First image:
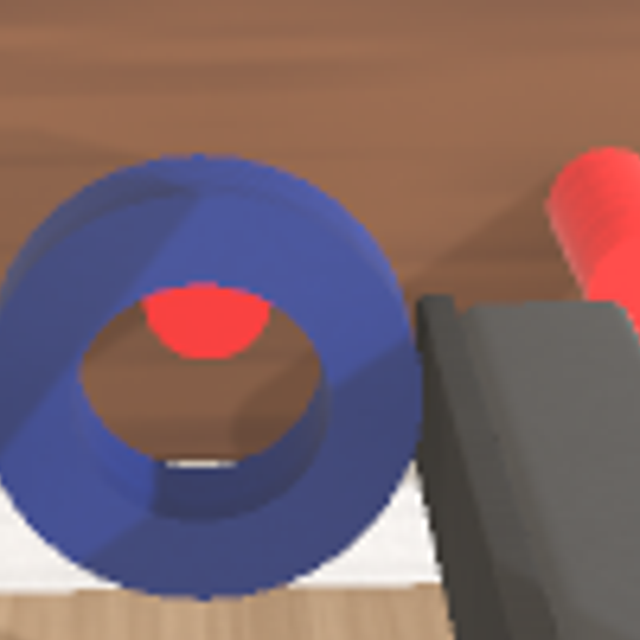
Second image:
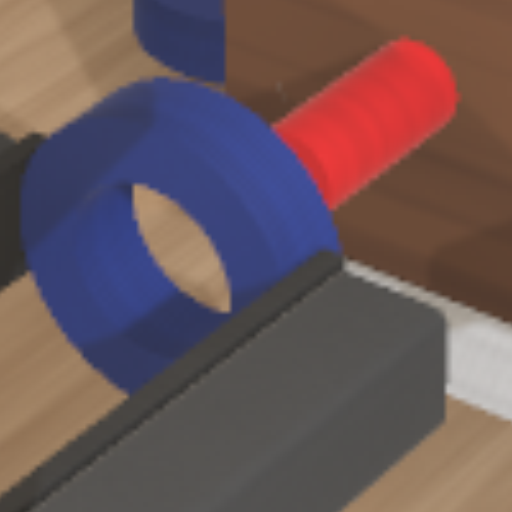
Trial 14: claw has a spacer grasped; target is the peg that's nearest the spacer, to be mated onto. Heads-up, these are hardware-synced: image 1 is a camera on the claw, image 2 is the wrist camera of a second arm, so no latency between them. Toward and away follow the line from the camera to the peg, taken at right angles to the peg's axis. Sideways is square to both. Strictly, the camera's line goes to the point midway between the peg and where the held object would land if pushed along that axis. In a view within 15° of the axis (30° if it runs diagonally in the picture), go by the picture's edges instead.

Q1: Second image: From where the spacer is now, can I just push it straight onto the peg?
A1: Yes. It's lined up and straight, so guide it straight on.
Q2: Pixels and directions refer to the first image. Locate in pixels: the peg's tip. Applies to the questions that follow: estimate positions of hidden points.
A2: (207, 301)
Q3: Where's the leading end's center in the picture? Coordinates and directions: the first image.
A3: (199, 356)
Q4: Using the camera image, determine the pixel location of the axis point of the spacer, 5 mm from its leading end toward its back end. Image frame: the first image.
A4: (200, 392)
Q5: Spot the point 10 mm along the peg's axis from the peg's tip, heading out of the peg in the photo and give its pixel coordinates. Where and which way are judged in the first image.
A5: (209, 367)
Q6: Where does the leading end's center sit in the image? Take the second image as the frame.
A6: (210, 227)
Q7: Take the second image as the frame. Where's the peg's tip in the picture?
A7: (288, 178)
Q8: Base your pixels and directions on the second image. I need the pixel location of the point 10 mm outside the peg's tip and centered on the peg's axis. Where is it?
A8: (205, 239)
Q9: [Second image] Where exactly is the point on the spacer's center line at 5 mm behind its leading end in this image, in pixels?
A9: (167, 259)
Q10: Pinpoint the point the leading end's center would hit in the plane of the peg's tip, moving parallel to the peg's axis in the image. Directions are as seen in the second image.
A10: (282, 174)
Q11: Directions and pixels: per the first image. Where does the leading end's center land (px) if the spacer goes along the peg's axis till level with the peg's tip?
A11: (198, 300)
